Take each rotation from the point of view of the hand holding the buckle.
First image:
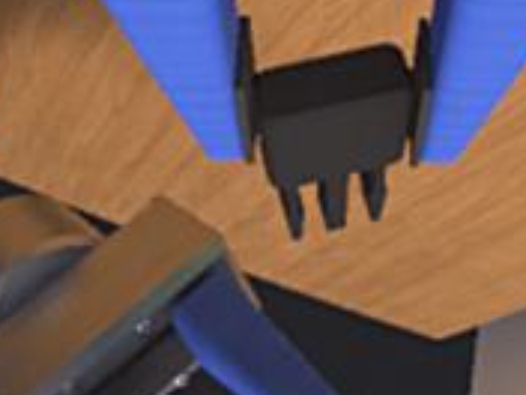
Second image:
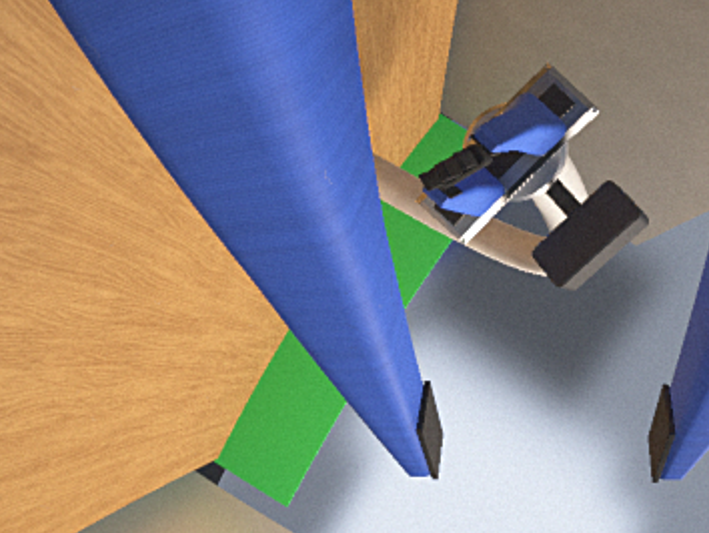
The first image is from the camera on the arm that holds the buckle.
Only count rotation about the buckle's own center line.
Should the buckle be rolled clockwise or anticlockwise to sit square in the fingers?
Clockwise
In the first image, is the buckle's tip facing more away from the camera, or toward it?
Away
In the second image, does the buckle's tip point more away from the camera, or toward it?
Toward
